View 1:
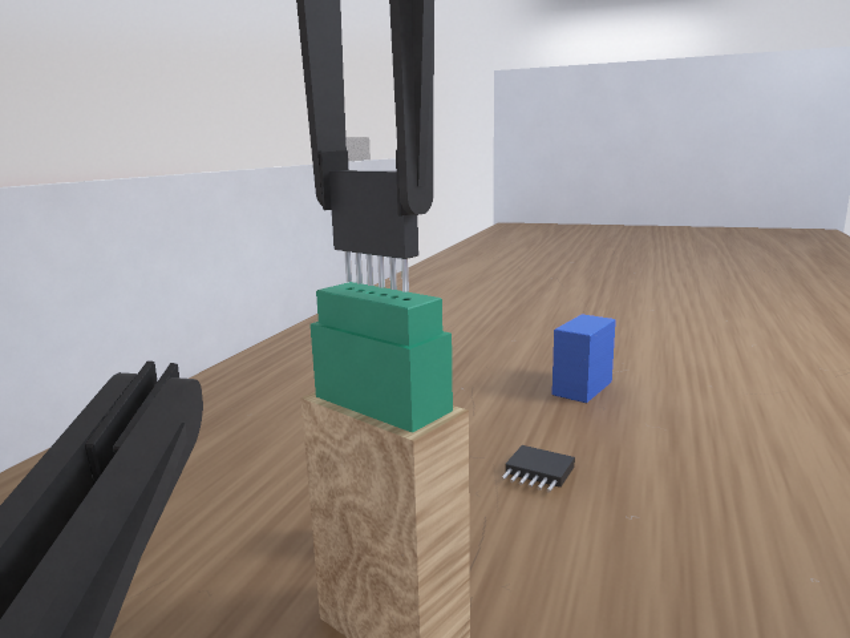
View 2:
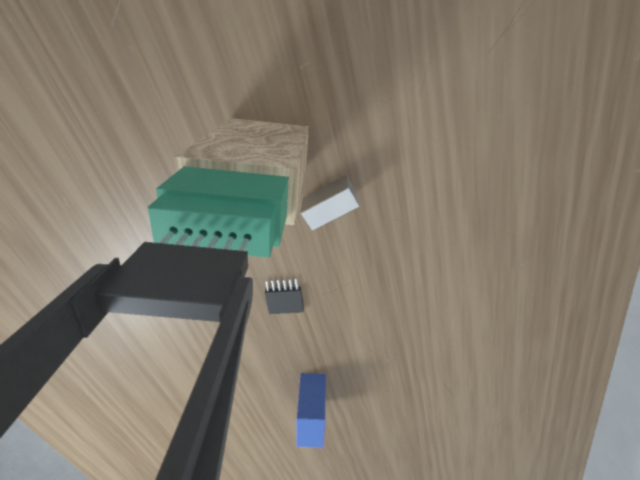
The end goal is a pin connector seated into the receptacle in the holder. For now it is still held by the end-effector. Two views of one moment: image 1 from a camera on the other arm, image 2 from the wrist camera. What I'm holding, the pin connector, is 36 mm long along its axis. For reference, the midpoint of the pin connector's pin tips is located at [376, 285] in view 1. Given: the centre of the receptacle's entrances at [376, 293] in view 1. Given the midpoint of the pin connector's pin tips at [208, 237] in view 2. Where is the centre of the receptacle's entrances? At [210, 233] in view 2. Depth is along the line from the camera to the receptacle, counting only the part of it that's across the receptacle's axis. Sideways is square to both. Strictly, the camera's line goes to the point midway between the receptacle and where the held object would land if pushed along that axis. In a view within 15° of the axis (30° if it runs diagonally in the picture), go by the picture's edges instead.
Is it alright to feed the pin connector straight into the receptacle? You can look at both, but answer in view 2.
Yes. It's lined up and straight, so push it straight in.
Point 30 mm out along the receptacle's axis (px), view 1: [372, 198]
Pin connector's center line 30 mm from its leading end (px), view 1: [371, 189]
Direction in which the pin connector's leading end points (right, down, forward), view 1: [0.03, 0.96, 0.27]
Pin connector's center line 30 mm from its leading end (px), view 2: [171, 294]
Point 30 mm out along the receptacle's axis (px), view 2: [175, 288]
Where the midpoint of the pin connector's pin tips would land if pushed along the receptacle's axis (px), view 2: [210, 233]
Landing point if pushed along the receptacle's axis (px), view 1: [376, 293]
